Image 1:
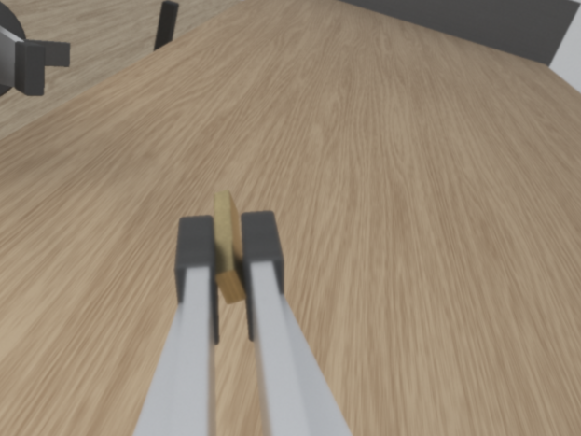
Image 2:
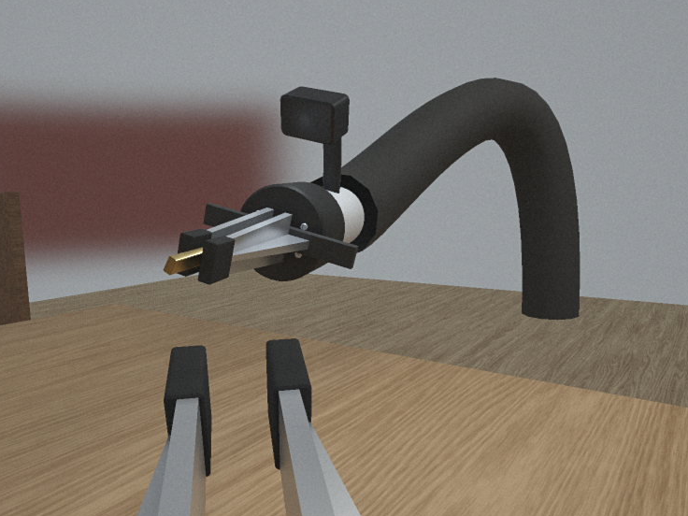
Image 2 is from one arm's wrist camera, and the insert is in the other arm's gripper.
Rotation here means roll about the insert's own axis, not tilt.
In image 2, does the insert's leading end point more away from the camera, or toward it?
toward

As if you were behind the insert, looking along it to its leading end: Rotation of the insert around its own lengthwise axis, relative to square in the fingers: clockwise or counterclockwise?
counterclockwise
